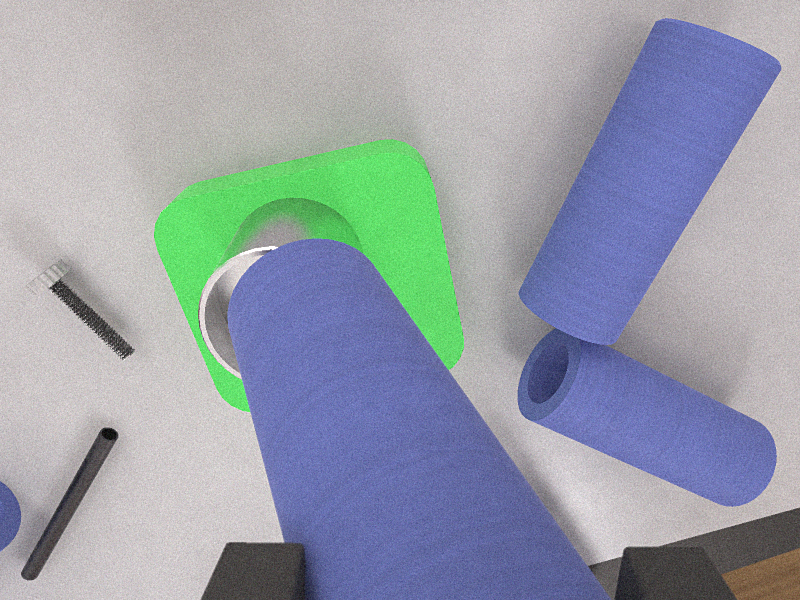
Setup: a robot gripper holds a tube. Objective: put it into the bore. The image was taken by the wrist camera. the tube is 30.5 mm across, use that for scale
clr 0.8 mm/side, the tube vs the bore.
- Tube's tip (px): (308, 310)
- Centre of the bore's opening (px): (280, 323)
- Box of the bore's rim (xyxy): [204, 254, 354, 385]
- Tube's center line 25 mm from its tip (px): (347, 392)
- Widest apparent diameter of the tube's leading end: 160 px
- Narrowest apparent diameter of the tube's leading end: 129 px
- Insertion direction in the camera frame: [-0.04, -0.44, 0.90]
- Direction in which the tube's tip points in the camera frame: [-0.36, -0.51, 0.78]
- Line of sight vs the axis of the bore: 29°
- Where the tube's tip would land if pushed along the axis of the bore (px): (313, 286)

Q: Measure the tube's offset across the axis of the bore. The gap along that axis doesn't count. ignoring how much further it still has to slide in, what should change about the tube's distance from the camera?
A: make it farther

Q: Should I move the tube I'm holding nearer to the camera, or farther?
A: I should move it farther.

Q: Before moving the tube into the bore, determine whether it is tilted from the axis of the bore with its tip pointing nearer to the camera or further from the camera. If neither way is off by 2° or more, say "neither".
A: neither

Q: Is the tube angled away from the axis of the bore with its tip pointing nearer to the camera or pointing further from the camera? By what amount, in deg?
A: 1° nearer

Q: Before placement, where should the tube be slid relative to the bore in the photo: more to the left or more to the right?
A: It should be slid more to the left.
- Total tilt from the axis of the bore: 20°
